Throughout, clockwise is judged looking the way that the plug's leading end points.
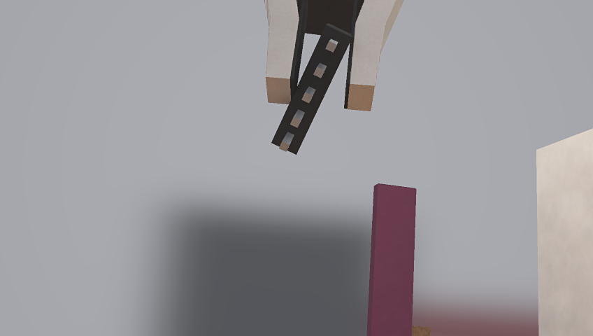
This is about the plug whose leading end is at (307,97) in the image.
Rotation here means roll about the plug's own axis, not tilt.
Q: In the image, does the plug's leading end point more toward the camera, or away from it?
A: Toward
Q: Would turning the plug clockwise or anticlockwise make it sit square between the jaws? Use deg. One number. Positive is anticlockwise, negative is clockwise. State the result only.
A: -21
